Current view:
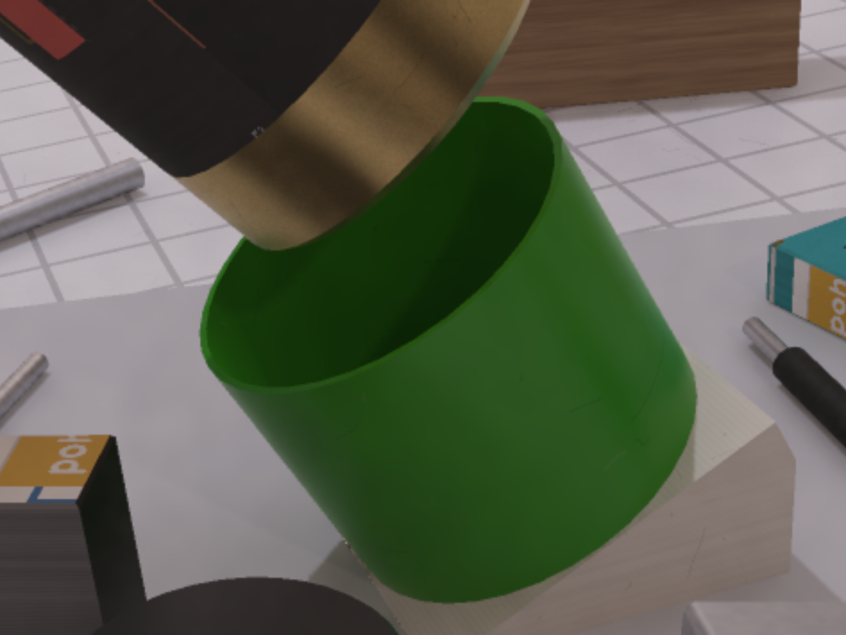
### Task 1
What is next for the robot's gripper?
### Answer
Tilt the gripped jar's back end 14.5° right and 5.9° toward the camera, pivoting on its leading end. Move the gripped jar 15 mm left. Then slide it straight in.

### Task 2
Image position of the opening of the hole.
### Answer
x=372, y=240

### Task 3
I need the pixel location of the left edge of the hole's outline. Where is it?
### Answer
x=210, y=352

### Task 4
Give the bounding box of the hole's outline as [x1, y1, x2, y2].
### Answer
[206, 102, 553, 387]

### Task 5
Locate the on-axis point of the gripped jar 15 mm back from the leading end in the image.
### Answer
x=319, y=21

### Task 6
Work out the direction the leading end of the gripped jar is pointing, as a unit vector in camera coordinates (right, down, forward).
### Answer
[0.74, 0.51, 0.44]

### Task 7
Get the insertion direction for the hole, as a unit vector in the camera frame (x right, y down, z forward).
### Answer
[0.54, 0.60, 0.59]

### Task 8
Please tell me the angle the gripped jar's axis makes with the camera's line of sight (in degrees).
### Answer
70.6°

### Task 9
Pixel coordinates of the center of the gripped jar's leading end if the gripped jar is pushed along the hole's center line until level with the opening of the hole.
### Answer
x=452, y=184

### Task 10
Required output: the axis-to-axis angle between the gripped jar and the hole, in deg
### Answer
15.6°
